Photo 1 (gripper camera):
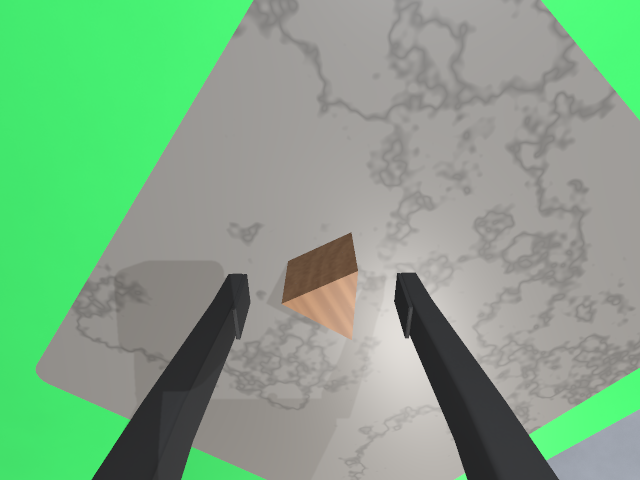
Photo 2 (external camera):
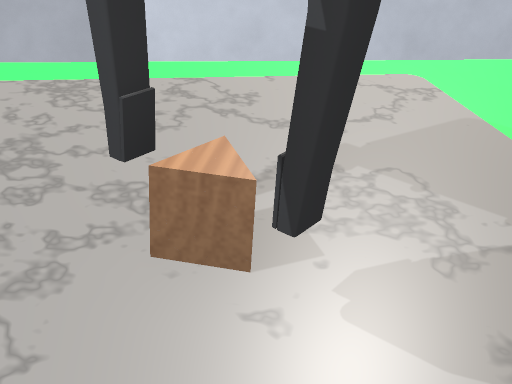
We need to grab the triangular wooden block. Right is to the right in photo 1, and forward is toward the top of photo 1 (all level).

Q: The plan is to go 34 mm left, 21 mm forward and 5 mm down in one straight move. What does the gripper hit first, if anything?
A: The triangular wooden block
